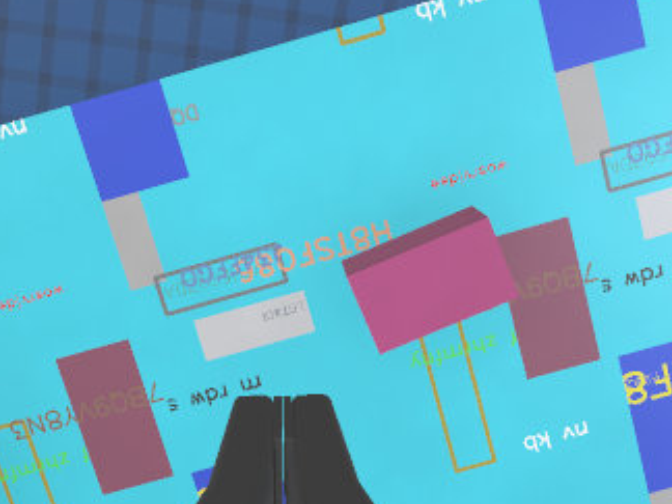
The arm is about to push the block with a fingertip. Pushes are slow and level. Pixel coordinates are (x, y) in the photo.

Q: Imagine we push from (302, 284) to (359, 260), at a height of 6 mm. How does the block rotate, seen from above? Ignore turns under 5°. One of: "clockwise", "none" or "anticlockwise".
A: clockwise
